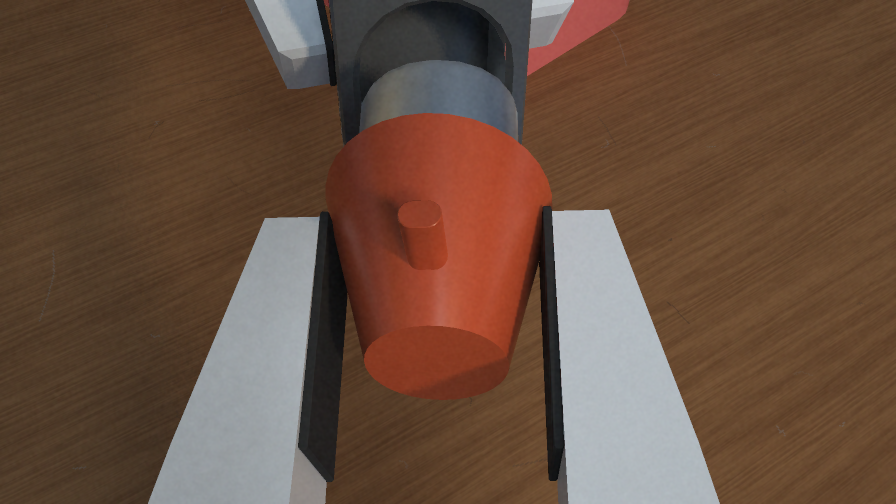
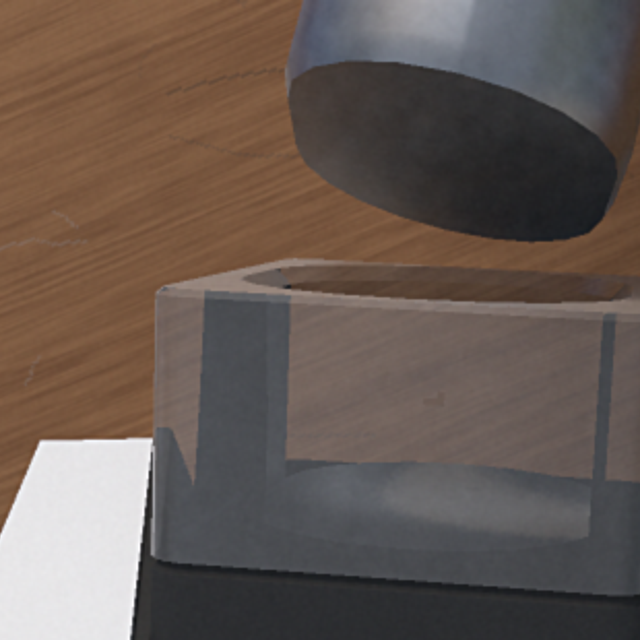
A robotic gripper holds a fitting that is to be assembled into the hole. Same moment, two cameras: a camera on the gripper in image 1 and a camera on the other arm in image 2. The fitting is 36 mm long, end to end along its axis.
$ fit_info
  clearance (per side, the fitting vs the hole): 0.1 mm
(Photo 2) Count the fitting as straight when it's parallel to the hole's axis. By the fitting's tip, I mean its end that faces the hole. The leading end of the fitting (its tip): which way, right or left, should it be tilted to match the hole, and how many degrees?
Right, 11°
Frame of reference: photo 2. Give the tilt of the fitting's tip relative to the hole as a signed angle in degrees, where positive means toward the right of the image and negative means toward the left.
-11°
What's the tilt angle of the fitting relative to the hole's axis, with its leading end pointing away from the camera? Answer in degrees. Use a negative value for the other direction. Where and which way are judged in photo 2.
-19
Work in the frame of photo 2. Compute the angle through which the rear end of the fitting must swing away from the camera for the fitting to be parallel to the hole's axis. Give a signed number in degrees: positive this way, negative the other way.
-19
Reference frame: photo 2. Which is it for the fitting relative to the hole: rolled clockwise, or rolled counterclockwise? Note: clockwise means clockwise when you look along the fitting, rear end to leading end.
Counterclockwise
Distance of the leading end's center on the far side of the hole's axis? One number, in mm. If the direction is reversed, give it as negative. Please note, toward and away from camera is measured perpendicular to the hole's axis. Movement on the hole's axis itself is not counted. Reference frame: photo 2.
-0.1
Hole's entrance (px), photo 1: (434, 100)
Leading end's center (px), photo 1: (441, 127)
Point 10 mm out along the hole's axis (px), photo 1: (444, 137)
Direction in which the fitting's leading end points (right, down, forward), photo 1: [0.01, -0.88, 0.47]
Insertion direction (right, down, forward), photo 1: [-0.15, -0.66, 0.74]
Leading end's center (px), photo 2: (450, 161)
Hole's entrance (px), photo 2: (444, 281)
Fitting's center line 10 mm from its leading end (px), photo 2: (487, 13)
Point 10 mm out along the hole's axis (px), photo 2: (452, 119)
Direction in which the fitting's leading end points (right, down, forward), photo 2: [-0.24, 0.96, -0.13]
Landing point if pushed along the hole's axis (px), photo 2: (444, 281)
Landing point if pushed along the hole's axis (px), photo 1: (434, 99)
